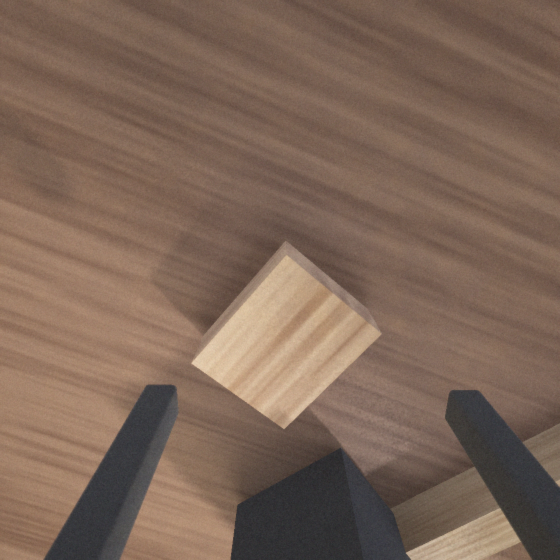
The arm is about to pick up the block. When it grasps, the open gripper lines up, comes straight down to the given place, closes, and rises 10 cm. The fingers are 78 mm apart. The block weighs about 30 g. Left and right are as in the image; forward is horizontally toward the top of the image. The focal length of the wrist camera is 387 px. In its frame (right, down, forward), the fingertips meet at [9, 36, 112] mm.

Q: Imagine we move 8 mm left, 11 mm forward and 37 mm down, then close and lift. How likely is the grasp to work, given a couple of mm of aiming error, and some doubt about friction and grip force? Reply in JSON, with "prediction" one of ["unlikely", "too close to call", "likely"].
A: {"prediction": "likely"}

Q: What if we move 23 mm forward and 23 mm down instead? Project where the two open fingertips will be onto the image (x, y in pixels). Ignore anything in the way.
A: [190, 298] and [427, 302]

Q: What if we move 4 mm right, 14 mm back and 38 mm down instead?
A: [216, 371] and [413, 374]

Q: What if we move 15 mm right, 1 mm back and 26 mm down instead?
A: [239, 358] and [459, 362]

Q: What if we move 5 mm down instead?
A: [182, 390] and [440, 395]
